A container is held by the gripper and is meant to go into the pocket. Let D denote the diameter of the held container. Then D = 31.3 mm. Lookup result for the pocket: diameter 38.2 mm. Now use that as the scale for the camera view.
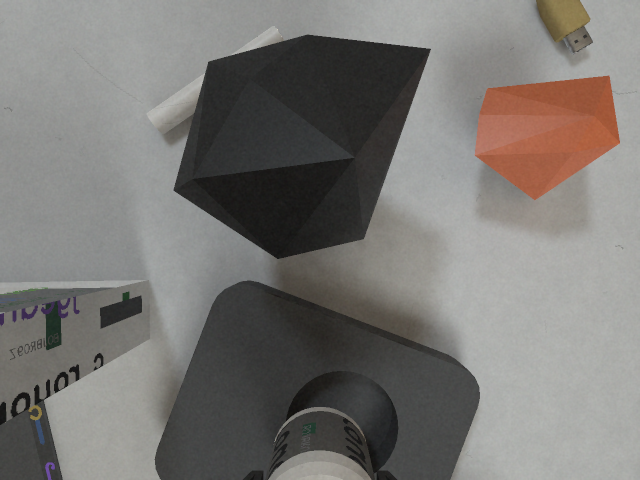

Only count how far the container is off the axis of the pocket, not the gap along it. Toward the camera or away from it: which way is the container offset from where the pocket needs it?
Away
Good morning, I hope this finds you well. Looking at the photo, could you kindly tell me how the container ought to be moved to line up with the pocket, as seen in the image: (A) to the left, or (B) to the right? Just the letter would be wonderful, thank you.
B
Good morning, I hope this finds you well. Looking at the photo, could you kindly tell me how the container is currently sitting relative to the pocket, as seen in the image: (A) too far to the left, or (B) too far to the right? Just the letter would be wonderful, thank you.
A
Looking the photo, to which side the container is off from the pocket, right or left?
Left
